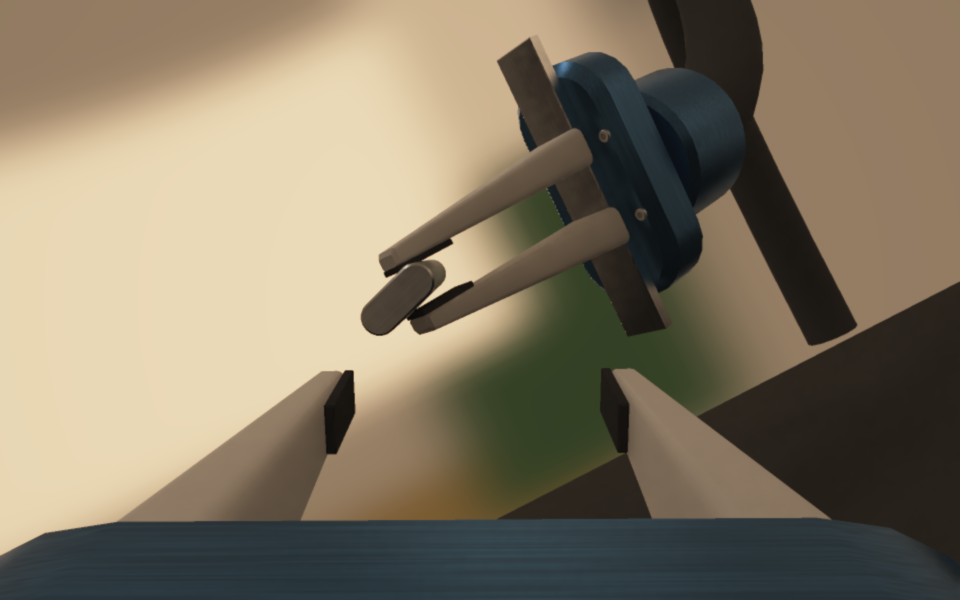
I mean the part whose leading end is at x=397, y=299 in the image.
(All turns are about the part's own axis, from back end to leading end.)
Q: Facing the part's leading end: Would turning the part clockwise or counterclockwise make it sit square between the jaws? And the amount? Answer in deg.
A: 18° clockwise
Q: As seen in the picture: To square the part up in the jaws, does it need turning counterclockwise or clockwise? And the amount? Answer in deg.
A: 18° clockwise
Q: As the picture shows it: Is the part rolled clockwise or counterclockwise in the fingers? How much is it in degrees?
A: 18° counterclockwise
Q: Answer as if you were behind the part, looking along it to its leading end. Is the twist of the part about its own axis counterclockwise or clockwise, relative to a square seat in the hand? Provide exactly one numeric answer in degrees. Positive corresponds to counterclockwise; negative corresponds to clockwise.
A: -18
